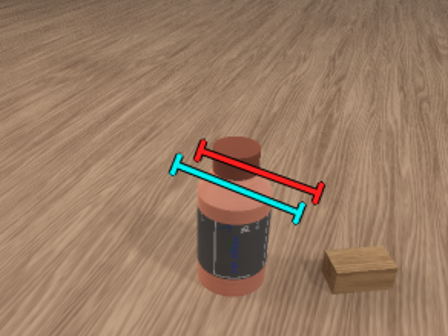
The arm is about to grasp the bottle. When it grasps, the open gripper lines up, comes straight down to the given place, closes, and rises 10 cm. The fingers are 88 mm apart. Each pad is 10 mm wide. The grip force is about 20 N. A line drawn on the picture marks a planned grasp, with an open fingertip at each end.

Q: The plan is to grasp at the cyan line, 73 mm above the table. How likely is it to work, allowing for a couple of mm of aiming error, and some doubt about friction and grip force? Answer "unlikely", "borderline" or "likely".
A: likely
